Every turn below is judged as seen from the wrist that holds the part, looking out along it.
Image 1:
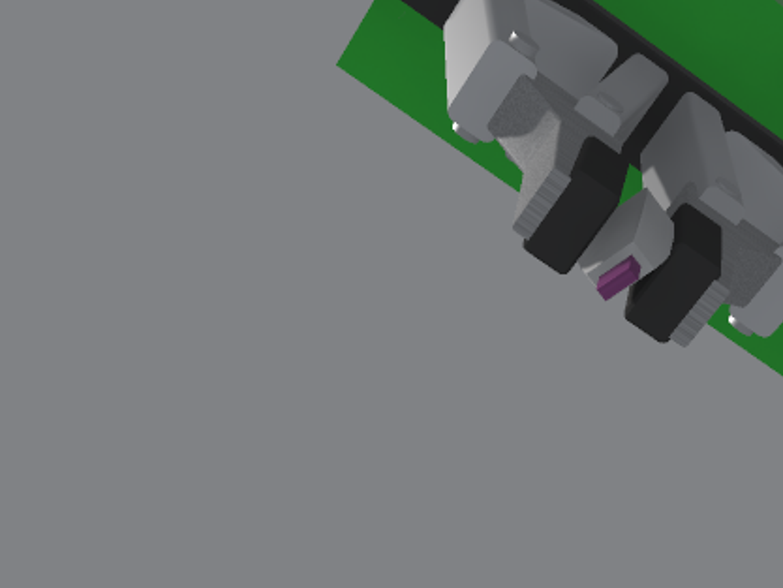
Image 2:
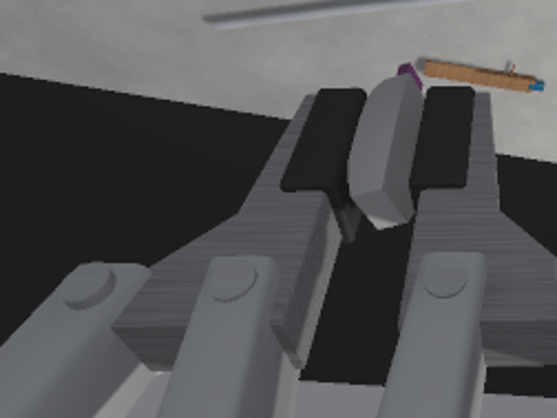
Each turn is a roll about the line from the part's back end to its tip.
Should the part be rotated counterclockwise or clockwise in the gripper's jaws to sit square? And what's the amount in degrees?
clockwise, 18 degrees
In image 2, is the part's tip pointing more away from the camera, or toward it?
away
